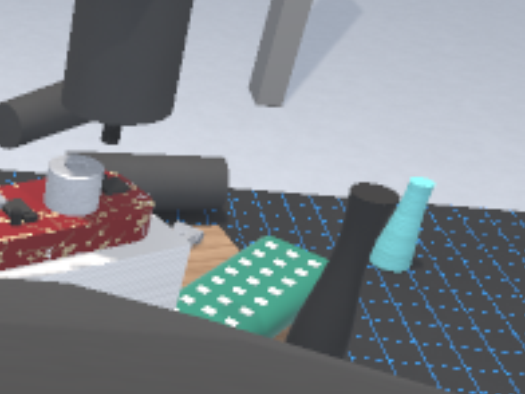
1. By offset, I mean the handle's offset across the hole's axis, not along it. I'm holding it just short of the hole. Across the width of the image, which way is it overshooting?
To the right.
